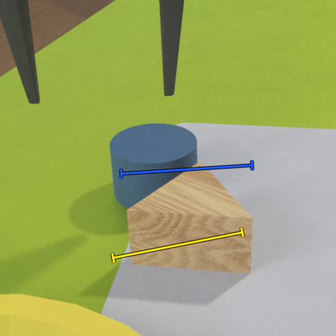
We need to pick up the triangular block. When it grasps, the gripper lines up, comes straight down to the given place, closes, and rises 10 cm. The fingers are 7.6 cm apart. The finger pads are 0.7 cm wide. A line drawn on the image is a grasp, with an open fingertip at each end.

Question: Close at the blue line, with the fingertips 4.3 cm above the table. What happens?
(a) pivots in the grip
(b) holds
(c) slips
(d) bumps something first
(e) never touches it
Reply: e
